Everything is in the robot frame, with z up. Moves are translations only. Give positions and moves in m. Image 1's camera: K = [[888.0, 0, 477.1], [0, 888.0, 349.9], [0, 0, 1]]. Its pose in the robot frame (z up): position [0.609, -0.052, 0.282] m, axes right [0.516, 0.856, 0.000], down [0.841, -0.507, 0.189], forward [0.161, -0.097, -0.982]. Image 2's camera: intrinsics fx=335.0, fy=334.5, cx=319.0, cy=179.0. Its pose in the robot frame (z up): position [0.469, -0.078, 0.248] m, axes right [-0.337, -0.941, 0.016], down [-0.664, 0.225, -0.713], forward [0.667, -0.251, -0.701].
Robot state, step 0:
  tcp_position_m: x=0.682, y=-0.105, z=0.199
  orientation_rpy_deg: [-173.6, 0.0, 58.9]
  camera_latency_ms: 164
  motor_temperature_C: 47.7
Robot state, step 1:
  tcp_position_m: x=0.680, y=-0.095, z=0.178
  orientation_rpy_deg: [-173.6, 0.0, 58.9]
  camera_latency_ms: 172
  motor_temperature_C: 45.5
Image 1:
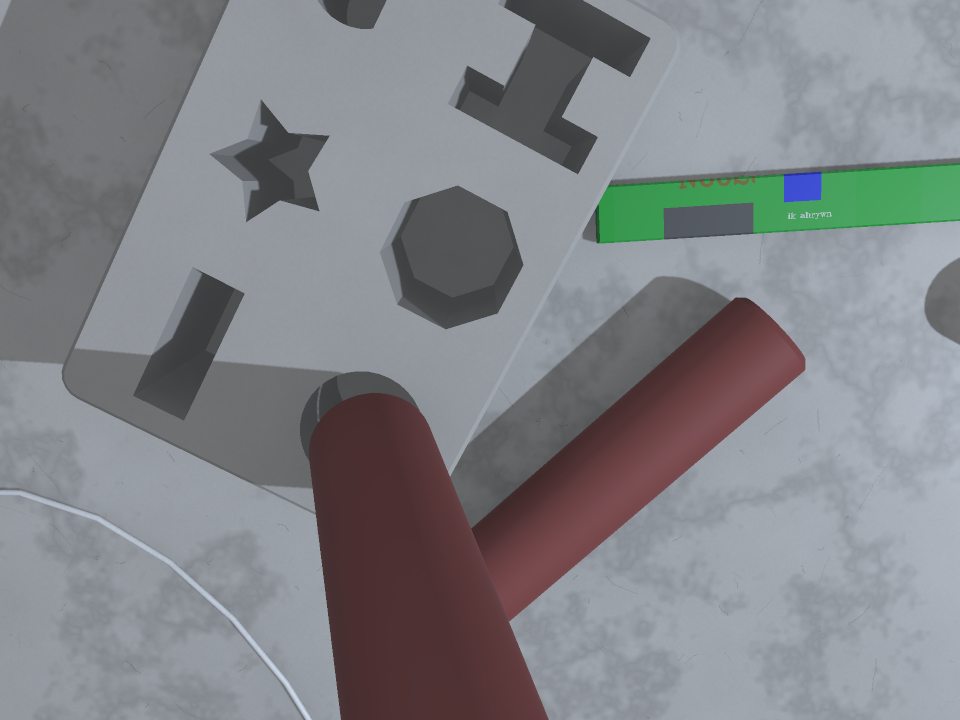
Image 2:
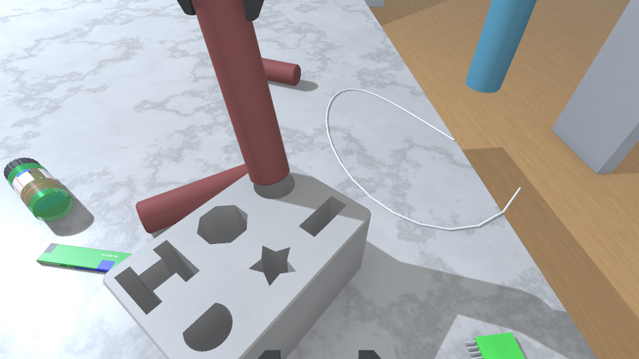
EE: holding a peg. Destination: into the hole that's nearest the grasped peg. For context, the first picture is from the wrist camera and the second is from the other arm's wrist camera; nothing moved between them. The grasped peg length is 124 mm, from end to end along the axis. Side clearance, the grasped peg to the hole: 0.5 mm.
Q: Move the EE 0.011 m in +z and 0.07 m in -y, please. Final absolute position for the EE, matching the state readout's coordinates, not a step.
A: x=0.680, y=-0.165, z=0.189
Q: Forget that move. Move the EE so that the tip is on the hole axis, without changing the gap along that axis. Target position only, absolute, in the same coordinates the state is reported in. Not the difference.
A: x=0.677, y=-0.097, z=0.178
